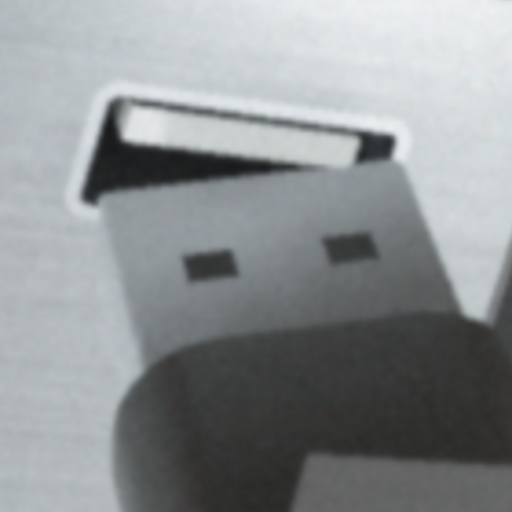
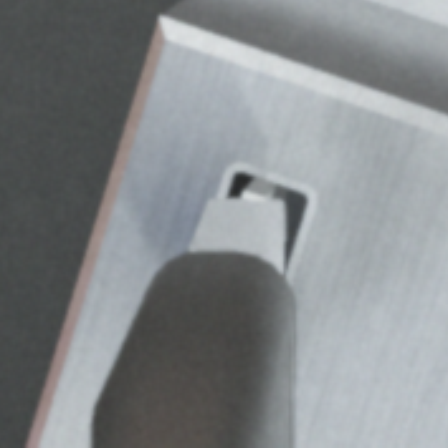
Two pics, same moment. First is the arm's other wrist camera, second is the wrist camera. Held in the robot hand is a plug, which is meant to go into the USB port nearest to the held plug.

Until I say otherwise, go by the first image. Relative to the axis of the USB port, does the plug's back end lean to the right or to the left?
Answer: Left

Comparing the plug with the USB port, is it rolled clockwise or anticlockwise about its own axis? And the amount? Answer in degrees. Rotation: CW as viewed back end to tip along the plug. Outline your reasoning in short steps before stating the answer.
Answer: Across its tip, its midline runs from x=97, y=240 to x=401, y=203
Matched to the USB port, that would run from x=104, y=203 to x=393, y=238
So it's rolled about 16° anticlockwise
Answer: 16° anticlockwise

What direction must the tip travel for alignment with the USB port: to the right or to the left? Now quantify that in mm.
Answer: 0.5 mm right

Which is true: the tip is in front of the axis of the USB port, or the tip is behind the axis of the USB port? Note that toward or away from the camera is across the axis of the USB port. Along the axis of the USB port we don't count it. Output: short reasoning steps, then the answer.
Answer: The first image: tip at x=252, y=221, USB port at x=241, y=167
The second image: tip at x=245, y=297, USB port at x=242, y=277
Let g be the gap along the axis, d the offset away from the first image's camera, and s the offset to the right in the first image
s ≈ -0.5 mm
In the first image it looks 2.1 mm out along the axis: 0.5 g + 0.87 d = 2.1
In the second image it looks 0.9 mm out along the axis: 0.37 g - 0.75 d - 0.54 s = 0.9
Solving: g = 3.0 mm, d = 0.7 mm
Answer: Behind

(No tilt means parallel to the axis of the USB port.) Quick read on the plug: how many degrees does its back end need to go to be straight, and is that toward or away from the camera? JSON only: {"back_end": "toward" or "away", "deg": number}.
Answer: {"back_end": "toward", "deg": 5}

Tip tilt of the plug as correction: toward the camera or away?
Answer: As correction, the tip should be tilted 5° away from the camera.
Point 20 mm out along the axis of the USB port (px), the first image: x=365, y=433
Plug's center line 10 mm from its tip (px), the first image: x=301, y=376
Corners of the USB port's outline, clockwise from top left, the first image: x=108, y=91, x=402, y=132, x=368, y=240, x=74, y=204
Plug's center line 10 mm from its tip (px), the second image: x=224, y=364
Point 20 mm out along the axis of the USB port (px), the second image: x=157, y=401
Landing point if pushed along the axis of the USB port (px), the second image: x=255, y=281
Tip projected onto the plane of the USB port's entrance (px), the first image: x=236, y=186
